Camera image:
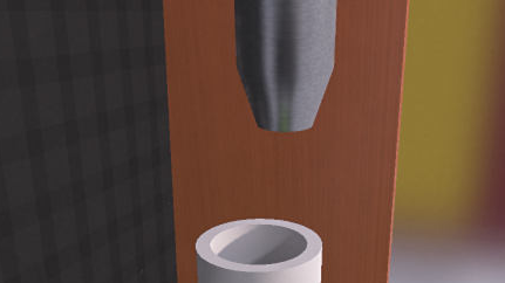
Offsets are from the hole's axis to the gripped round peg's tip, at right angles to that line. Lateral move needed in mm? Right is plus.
-4.2 mm
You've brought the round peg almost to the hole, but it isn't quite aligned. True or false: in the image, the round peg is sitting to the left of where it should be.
False
